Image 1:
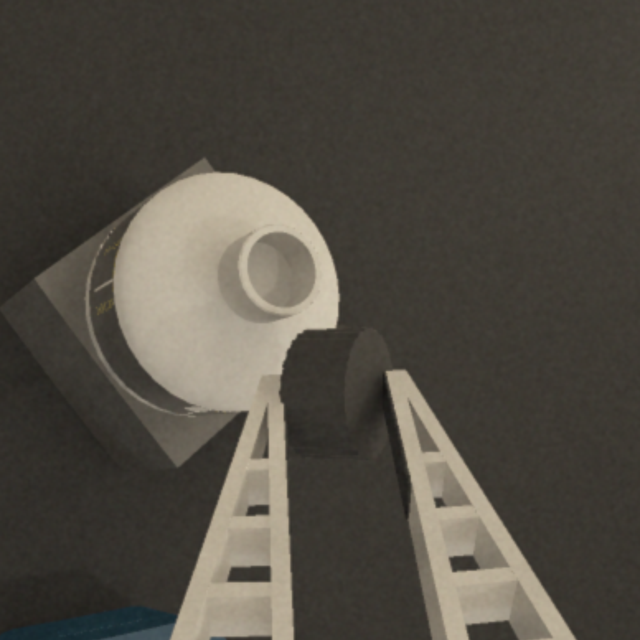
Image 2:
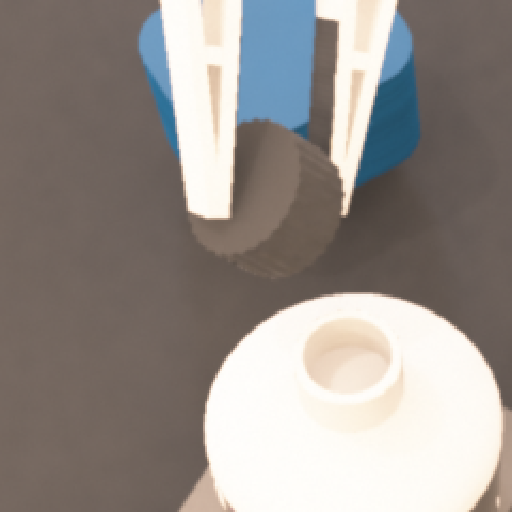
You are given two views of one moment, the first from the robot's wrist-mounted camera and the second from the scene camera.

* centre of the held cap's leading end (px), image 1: (309, 393)
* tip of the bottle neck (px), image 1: (282, 269)
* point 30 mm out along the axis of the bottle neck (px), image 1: (353, 239)
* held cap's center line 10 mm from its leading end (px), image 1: (353, 394)
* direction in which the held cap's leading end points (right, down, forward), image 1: [-0.89, 0.09, 0.44]
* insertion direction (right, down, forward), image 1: [-0.48, 0.27, 0.83]
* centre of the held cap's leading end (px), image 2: (288, 212)
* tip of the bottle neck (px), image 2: (347, 355)
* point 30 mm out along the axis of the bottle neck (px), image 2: (338, 268)
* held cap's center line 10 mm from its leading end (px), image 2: (255, 193)
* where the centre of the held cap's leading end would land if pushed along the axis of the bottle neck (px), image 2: (292, 242)
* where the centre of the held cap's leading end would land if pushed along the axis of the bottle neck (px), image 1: (286, 397)
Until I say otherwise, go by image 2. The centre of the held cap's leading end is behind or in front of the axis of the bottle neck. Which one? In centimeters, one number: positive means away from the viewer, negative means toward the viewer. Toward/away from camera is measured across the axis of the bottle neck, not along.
2.8
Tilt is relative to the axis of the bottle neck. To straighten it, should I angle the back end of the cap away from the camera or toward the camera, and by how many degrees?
Away from the camera, 6 degrees
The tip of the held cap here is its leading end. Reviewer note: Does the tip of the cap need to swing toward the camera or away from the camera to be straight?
The tip needs to swing 6° toward the camera.
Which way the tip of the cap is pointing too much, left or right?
It points too much to the right.
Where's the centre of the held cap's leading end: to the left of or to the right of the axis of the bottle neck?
left
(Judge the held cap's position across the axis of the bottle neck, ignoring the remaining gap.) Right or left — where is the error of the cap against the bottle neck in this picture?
Left
